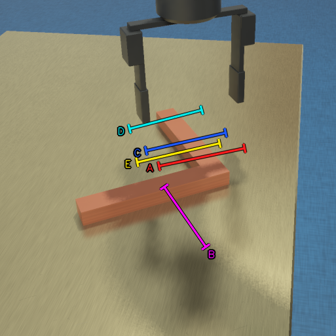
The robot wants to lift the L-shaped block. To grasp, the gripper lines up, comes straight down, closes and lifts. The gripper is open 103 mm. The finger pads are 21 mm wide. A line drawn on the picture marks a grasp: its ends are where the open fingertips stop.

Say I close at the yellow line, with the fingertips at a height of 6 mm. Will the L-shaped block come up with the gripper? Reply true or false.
true
